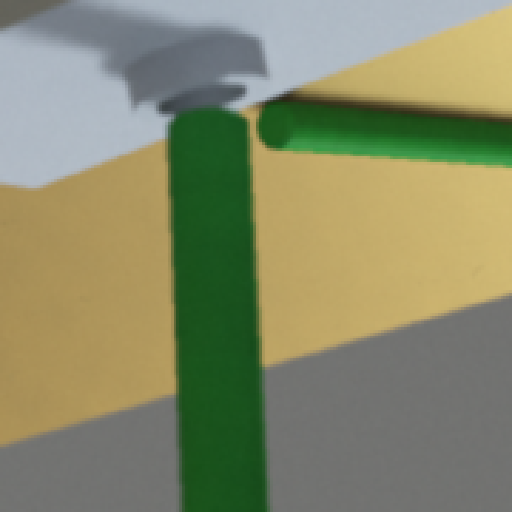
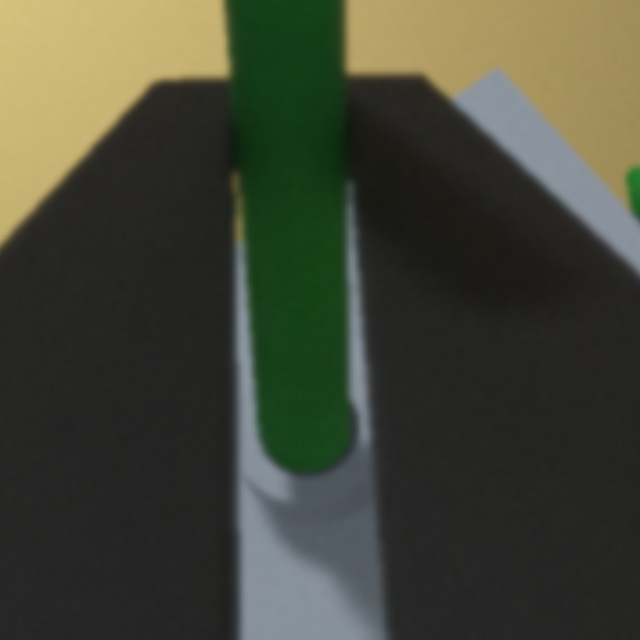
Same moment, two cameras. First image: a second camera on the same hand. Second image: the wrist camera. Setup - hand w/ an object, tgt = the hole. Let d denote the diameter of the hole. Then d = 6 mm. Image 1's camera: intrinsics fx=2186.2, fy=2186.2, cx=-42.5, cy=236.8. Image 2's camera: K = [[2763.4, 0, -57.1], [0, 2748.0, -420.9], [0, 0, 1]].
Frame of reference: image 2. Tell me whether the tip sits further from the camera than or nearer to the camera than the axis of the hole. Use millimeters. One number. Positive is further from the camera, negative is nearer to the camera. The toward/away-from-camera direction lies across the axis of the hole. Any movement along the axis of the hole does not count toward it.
-0.8
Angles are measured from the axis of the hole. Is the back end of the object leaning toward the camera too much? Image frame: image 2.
Yes
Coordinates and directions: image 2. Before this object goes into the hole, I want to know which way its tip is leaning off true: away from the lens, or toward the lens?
Away from the lens
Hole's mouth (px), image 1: (202, 100)
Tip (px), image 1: (207, 117)
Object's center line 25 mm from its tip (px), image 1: (224, 503)
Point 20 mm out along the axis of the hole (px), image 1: (270, 398)
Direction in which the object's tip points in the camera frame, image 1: [-0.01, -0.97, 0.25]
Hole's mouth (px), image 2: (308, 427)
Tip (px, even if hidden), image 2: (304, 430)
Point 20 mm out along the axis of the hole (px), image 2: (237, 265)
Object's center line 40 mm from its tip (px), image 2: (288, 90)
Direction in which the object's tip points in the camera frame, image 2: [0.12, 0.64, 0.76]
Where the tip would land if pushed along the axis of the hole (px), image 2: (308, 441)
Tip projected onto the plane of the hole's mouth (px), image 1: (202, 96)
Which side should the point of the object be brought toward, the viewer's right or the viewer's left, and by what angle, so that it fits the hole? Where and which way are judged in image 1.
The viewer's left, 9.7°
